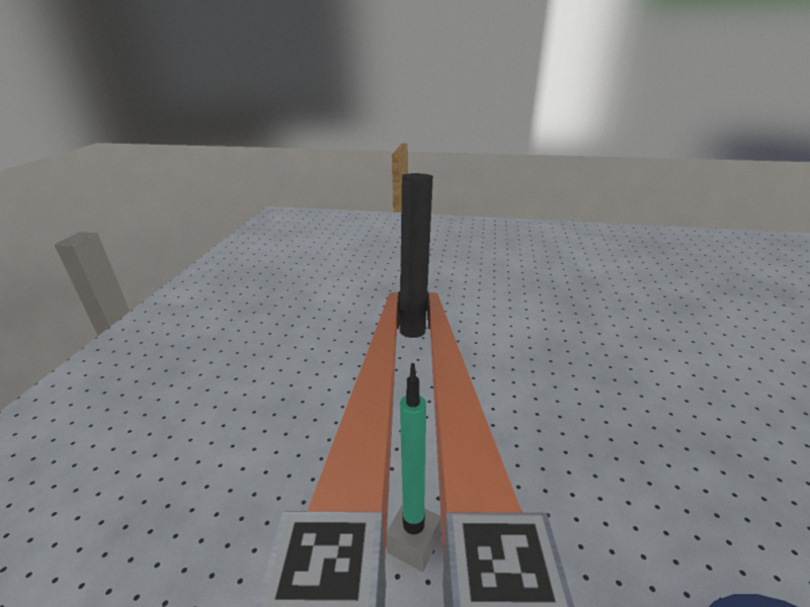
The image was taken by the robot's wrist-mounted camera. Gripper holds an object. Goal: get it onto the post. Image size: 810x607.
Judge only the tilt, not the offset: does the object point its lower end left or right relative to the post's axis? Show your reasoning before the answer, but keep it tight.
Lower end at [412, 331]
50 mm back along its center line: [416, 199]
If it were straight, that would be at [411, 203]
The difference has a component of 5.2 px right
At about 3.1 px/mm, that's 5.2 / 3.1 = 1.7 mm
Its upper end leans asin(1.7 / 50) = 2° that way, so its lower end points left
So: Left

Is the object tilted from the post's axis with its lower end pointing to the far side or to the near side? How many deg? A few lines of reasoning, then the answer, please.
If it were straight, the object would be seen about 54° from end-on
It's seen about 60° from end-on
Its upper end leans 60 - 54 = 6° to the far side, so its lower end points to the near side
So: 6 deg to the near side

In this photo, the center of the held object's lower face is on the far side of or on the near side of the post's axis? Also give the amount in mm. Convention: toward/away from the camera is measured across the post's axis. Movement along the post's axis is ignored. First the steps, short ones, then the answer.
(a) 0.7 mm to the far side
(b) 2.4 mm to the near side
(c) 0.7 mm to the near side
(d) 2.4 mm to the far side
Lower end at [412, 331], post at [412, 364]
Gap along the axis ≈ 17.9 mm
Pushed straight on, it lands at [412, 368]
Its miss has a component of 3.9 px to the near side
Scale that way ≈ 1.62 px/mm
Offset = 3.9 / 1.62 = 2.4 mm
So: b
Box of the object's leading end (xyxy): [399, 325, 425, 338]
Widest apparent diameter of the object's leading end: 26 px
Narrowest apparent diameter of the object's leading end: 13 px
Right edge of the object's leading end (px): [425, 332]
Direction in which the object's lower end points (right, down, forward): [-0.02, 0.90, 0.44]
